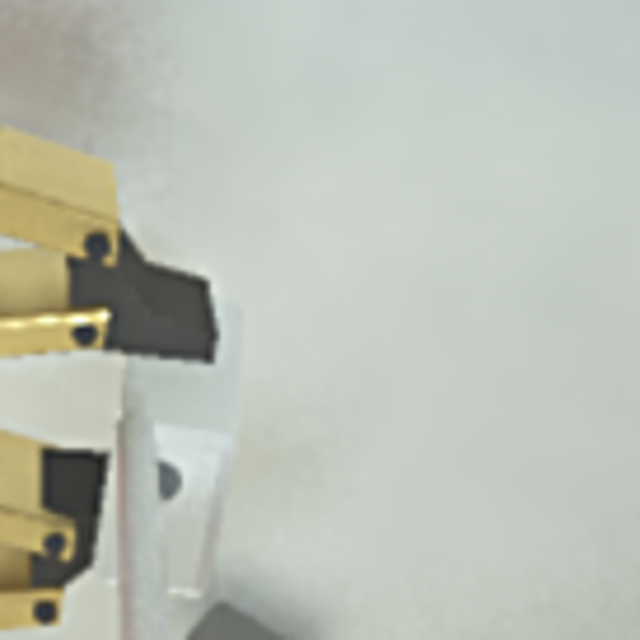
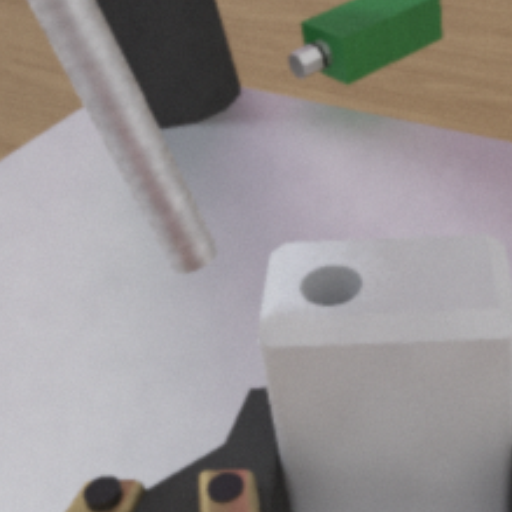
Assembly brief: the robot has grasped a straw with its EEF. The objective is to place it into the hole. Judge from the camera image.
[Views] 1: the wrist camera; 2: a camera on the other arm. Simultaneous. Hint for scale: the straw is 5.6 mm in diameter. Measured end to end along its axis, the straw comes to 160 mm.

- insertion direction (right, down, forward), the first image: [0.06, -0.52, 0.85]
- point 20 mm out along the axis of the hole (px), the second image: (314, 143)
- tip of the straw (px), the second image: (194, 257)

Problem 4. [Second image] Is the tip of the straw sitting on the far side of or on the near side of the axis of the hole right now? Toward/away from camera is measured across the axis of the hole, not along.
near side

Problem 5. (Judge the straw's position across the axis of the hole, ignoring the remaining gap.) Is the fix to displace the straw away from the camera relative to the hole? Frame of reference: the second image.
Yes
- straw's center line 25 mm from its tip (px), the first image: (137, 480)
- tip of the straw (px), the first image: (135, 426)

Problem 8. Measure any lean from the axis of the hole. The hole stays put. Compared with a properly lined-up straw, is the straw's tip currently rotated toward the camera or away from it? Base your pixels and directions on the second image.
The tip is rotated 5.8° toward the camera.
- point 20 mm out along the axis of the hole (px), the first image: (149, 553)
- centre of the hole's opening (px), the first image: (158, 481)
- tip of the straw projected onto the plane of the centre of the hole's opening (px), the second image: (208, 317)
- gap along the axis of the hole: 9.0 mm
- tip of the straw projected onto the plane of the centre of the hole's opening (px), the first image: (139, 396)
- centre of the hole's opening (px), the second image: (330, 284)
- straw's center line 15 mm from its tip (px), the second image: (136, 144)
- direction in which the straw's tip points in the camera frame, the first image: [-0.02, -0.31, 0.95]

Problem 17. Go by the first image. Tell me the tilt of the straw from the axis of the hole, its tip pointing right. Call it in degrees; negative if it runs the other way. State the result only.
-3.3

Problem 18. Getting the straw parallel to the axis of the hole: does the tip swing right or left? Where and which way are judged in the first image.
right
